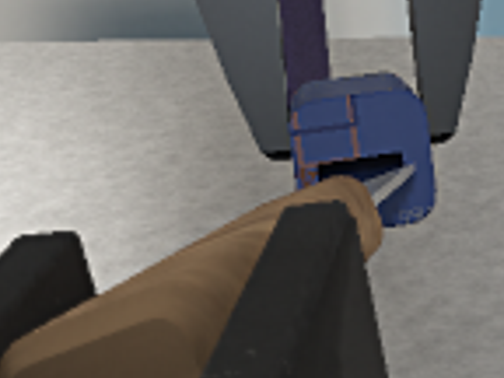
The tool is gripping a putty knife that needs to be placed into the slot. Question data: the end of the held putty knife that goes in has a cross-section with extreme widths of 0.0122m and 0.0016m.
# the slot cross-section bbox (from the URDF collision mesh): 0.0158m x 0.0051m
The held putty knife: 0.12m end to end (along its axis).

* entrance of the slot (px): (361, 171)
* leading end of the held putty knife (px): (386, 175)
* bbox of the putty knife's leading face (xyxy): [358, 162, 415, 188]
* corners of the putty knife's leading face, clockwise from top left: (358, 184), (413, 162), (415, 166), (360, 188)
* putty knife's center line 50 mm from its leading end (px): (324, 223)
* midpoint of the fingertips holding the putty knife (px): (212, 340)
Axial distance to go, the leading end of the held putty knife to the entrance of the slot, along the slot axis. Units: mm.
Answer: Can't tell exactly when looking along the axis: roughly 0 to 19 mm. A side view would settle it.
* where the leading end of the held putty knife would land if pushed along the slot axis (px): (385, 171)
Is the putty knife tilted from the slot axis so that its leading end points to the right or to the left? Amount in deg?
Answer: right, 13.8°
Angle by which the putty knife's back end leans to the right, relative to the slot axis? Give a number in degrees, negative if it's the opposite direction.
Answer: -13.8
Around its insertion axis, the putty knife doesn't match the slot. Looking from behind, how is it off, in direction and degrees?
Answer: Counter-clockwise by 14.6°
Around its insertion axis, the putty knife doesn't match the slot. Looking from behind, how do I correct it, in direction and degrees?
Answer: Clockwise by 14.6°
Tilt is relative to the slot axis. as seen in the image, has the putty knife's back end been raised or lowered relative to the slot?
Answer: it's been raised.
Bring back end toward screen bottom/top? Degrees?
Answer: Toward screen bottom, 3.3°
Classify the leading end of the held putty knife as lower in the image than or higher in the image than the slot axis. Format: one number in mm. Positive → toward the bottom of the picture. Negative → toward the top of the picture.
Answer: 0
